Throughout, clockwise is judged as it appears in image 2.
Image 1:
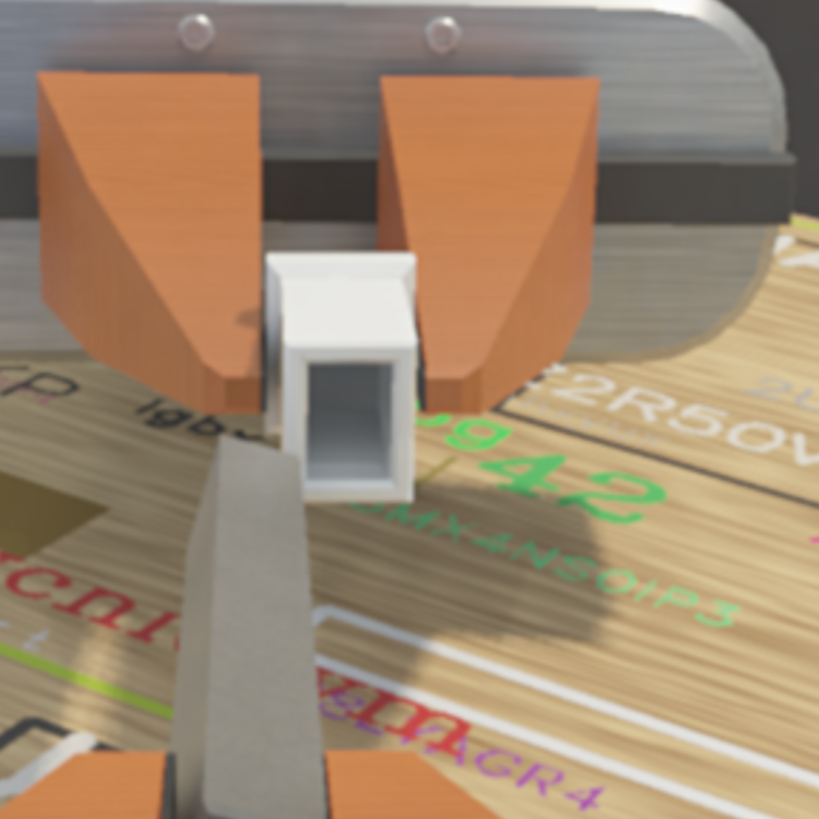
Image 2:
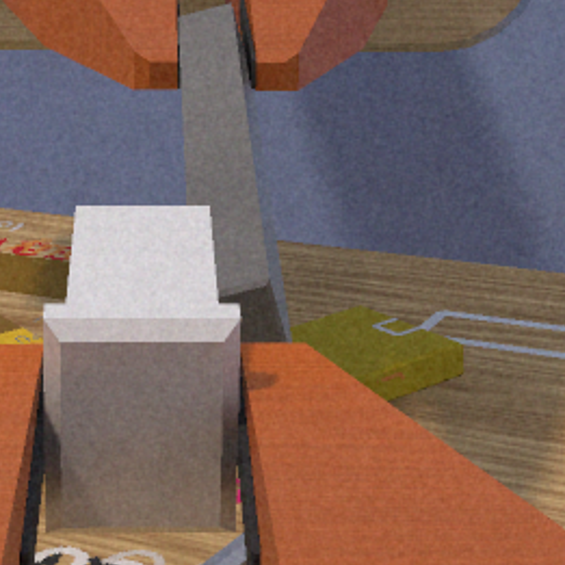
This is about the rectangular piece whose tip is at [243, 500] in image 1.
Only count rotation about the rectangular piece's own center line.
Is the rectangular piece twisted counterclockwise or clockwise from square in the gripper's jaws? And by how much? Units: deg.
counterclockwise, 16°
